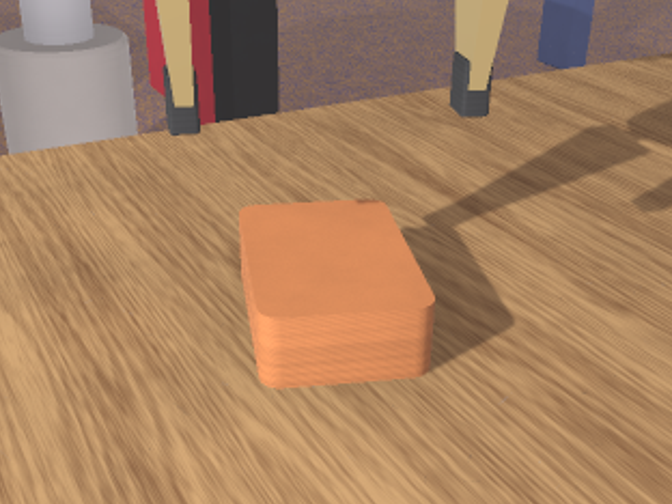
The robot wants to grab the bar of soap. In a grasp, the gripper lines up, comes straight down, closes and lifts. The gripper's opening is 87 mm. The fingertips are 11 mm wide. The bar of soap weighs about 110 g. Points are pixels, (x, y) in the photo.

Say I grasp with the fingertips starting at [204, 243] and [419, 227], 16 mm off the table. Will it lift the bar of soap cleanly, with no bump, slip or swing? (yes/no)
yes
